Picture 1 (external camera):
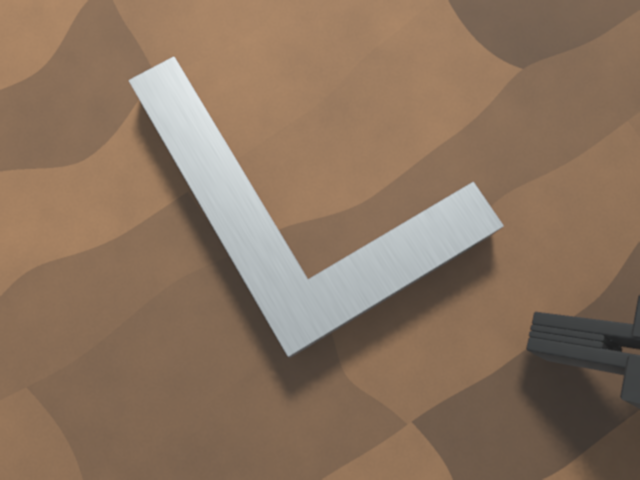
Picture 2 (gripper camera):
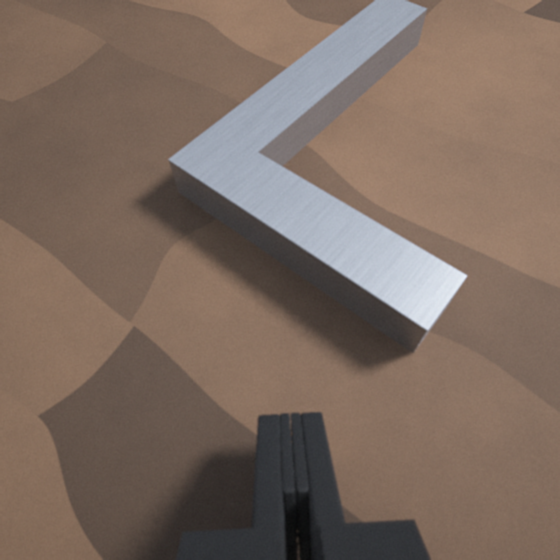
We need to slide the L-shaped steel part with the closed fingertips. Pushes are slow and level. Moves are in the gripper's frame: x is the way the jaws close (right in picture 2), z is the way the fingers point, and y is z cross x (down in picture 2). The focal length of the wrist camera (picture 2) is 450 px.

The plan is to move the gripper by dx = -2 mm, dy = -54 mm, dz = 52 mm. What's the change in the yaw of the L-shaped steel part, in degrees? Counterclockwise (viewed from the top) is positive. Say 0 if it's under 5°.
0
